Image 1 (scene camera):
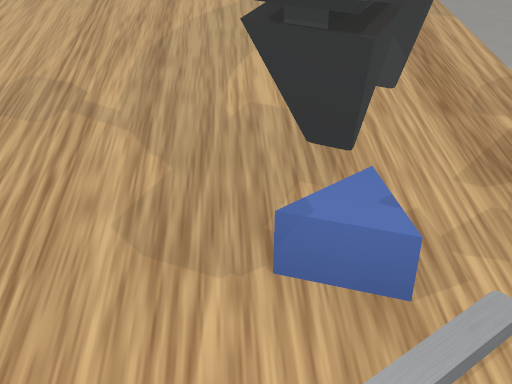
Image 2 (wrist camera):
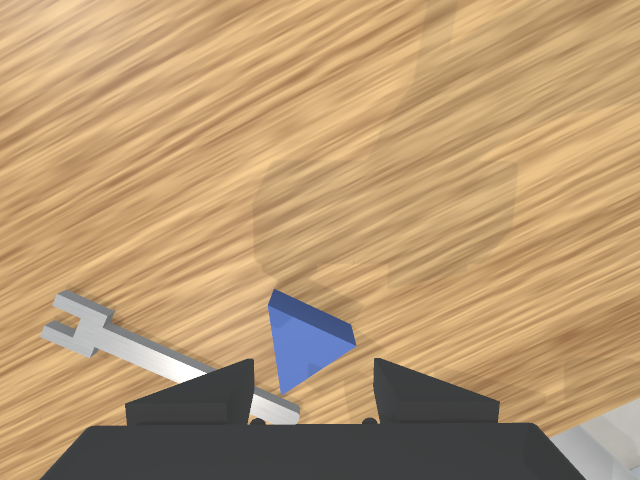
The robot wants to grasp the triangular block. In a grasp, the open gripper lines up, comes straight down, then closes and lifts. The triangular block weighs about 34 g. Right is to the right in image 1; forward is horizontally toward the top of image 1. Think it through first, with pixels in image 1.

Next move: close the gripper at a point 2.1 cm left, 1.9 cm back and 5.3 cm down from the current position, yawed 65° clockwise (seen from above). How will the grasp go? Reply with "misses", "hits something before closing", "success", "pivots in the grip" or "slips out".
Open fingertips: (222, 258) and (364, 259)
Their height above the table: 1.1 cm
Way in: a finger hits the triangular block at (372, 210).
Answer: hits something before closing
